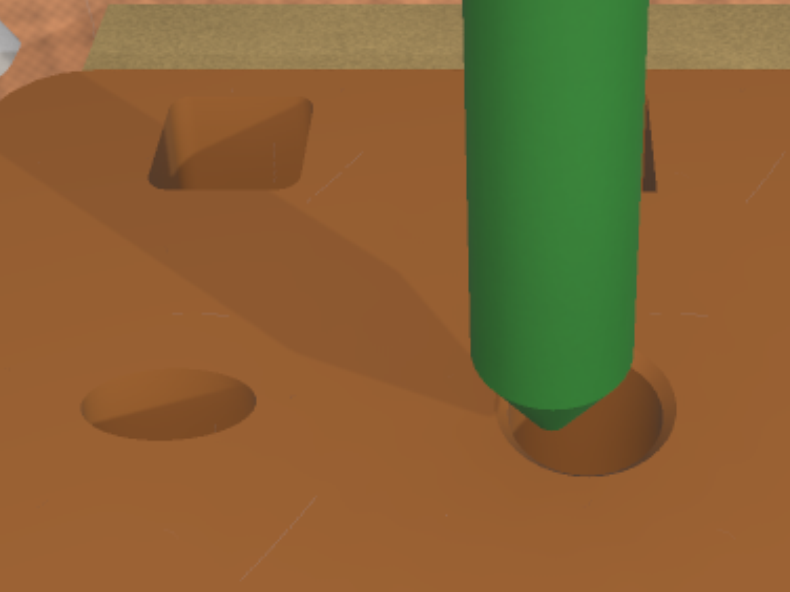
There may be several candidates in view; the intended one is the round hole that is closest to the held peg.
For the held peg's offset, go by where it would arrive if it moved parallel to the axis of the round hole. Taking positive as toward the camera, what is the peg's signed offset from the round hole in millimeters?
+5.4 mm

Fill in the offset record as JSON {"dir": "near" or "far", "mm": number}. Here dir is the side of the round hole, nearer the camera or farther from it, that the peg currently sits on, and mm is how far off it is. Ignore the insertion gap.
{"dir": "near", "mm": 5.4}

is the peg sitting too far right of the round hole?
no

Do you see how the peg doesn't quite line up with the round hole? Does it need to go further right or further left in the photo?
It needs to go further right.

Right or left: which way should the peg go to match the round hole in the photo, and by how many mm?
Right, 3.6 mm
